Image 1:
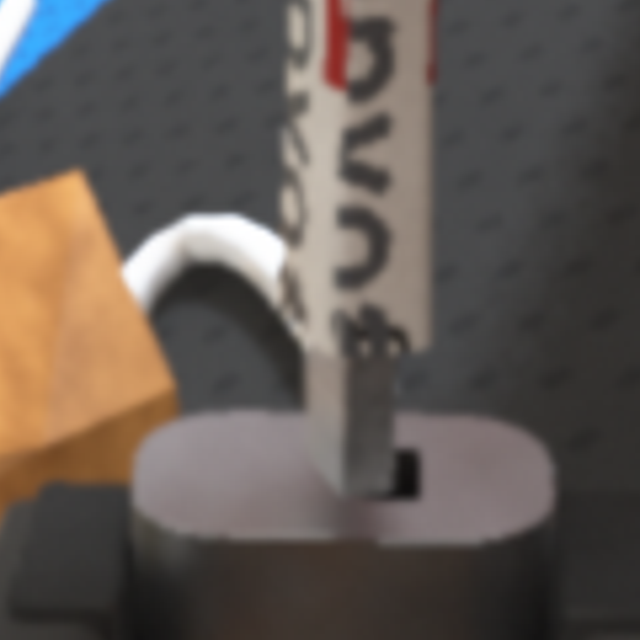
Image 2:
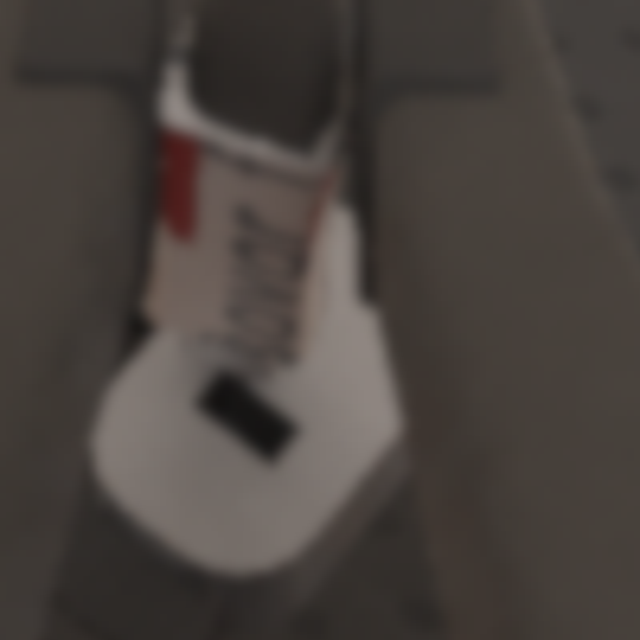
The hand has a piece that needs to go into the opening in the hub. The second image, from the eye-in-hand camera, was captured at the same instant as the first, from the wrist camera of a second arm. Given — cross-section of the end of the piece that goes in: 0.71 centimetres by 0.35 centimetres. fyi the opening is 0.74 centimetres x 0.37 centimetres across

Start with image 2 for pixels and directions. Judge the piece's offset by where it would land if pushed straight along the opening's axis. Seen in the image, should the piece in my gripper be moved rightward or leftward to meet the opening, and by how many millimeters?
Rightward, 1.1 mm

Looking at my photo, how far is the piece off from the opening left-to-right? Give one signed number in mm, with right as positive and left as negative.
-1.1 mm

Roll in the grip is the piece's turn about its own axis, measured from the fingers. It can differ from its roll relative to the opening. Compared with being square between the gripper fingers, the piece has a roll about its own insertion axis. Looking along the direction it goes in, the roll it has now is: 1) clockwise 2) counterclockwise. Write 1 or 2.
1

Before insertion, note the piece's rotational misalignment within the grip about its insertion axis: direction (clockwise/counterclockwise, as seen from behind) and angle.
Clockwise, 17°

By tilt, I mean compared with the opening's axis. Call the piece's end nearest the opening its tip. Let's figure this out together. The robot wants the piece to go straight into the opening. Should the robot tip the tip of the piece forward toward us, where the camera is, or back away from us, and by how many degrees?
Forward toward us, 2 degrees.

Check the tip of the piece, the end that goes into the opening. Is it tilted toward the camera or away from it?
Away from it

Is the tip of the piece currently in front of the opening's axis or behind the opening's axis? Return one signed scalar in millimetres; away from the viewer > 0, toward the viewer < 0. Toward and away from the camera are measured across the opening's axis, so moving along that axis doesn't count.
4.4

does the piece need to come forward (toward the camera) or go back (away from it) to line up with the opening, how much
forward, 4.4 mm

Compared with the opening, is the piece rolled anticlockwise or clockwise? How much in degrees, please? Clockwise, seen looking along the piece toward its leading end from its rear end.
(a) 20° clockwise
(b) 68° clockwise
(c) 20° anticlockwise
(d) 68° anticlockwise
c
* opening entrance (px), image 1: (392, 473)
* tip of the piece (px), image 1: (348, 472)
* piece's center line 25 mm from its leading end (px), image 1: (359, 98)
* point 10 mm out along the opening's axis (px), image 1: (395, 334)
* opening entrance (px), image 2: (247, 416)
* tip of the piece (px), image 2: (233, 347)
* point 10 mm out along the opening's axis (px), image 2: (249, 368)
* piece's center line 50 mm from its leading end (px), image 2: (263, 72)
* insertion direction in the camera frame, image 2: [-0.03, 0.49, 0.87]
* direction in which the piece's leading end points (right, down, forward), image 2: [-0.05, 0.46, 0.88]
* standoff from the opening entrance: 1.8 mm
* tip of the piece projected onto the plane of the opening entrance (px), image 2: (233, 356)
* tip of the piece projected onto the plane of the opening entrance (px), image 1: (348, 498)
